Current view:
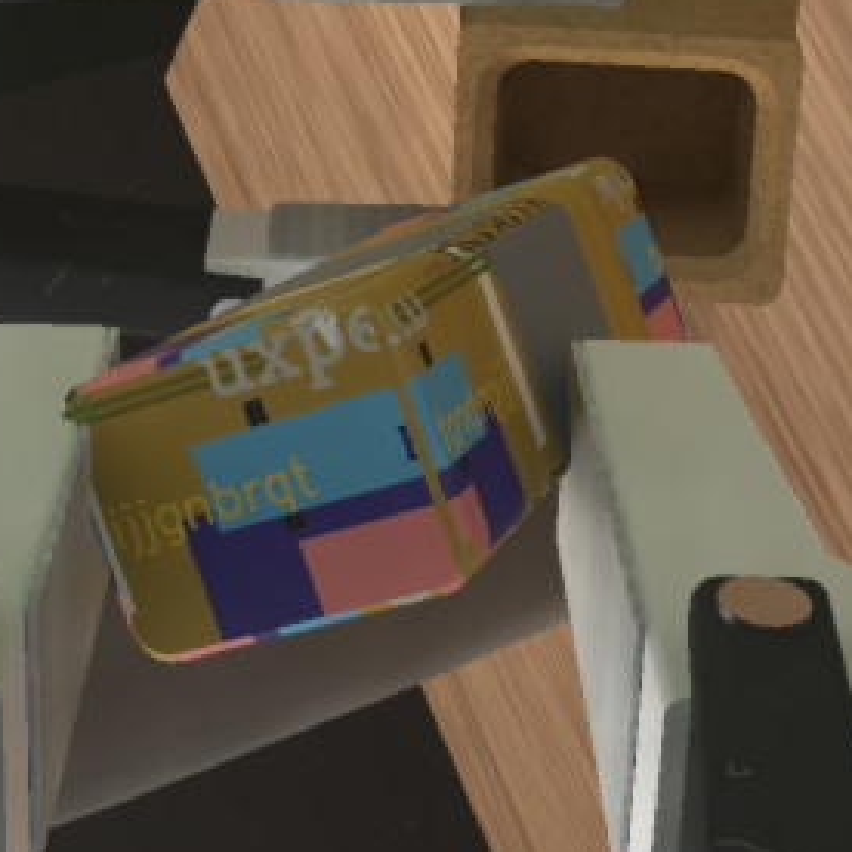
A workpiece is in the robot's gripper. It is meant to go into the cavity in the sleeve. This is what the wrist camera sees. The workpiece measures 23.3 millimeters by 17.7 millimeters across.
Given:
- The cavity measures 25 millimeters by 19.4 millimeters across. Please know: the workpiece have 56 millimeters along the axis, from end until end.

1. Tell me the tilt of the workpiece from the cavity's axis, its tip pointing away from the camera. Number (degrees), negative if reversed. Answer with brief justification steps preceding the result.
Tip at [531, 288]
50 mm back along its center line: [298, 457]
If it were straight, that would be at [494, 619]
The difference has a component of 125.4 px toward the camera
At about 14.53 px/mm, that's 125.4 / 14.53 = 8.6 mm
Its tail end leans asin(8.6 / 50) = 10° that way, so its tip points away from the camera
Answer: 10
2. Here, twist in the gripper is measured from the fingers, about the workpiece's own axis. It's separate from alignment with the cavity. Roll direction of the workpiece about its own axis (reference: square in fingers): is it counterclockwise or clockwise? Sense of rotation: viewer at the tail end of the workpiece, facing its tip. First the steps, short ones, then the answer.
Across its tip, its midline runs from [498, 196] to [564, 381]
Square in the fingers, that would run from [535, 192] to [527, 383]
So it's rolled about 23° counterclockwise
Answer: Counterclockwise
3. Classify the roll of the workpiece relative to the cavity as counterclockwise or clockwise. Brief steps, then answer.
Across its tip, its midline runs from [498, 196] to [564, 381]
Matched to the cavity, that would run from [539, 192] to [523, 383]
So it's rolled about 25° counterclockwise
Answer: Counterclockwise
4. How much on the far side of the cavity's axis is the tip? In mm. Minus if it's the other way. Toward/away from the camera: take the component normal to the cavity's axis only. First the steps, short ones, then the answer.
Tip at [531, 288], cavity at [621, 166]
Gap along the axis ≈ 26.7 mm
Pushed straight in, it lands at [543, 178]
Its miss has a component of 16.8 px away from the camera
Scale that way ≈ 9.74 px/mm
Offset = 16.8 / 9.74 = 1.7 mm
Answer: 1.7
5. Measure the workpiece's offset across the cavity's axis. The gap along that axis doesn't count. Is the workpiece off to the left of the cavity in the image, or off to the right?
It's off to the left.
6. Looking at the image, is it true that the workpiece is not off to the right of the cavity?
Yes
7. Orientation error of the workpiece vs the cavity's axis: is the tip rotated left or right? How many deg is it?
Right, 14°
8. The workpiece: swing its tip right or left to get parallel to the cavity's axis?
Left
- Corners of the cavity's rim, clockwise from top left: [496, 62], [761, 78], [744, 268], [487, 250]
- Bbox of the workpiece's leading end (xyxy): [383, 156, 686, 414]
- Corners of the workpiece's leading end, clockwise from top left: [383, 234], [618, 156], [686, 345], [447, 414]
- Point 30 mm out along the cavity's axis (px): [621, 291]
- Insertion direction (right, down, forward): [0.11, -0.31, 0.95]
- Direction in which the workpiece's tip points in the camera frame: [0.35, -0.11, 0.93]
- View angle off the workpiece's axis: 20°
